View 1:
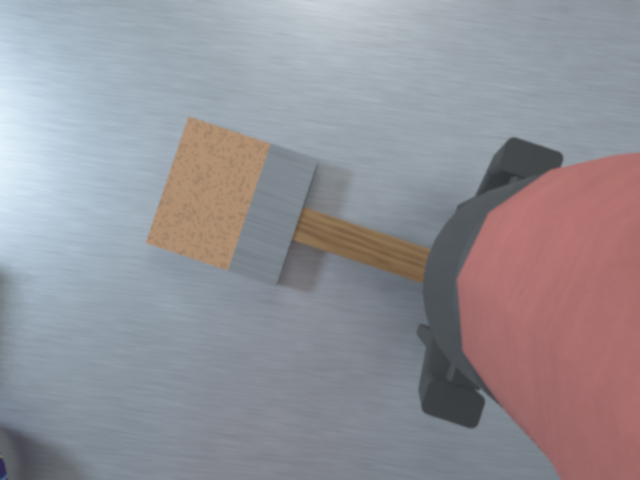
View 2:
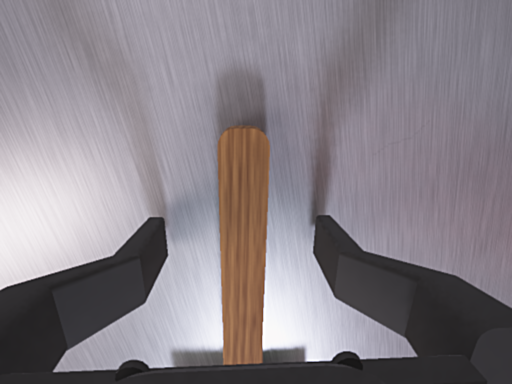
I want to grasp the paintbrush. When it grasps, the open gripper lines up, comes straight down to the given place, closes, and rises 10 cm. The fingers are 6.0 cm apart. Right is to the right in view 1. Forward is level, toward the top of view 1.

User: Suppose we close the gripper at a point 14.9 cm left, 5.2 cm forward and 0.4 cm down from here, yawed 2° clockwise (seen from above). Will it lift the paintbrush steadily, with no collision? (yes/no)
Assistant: no
